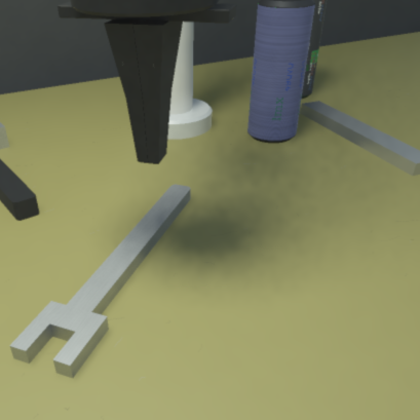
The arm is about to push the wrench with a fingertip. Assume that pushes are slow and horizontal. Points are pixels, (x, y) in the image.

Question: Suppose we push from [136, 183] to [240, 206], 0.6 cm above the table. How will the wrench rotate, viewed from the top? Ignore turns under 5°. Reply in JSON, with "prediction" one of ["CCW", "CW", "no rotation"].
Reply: {"prediction": "CW"}
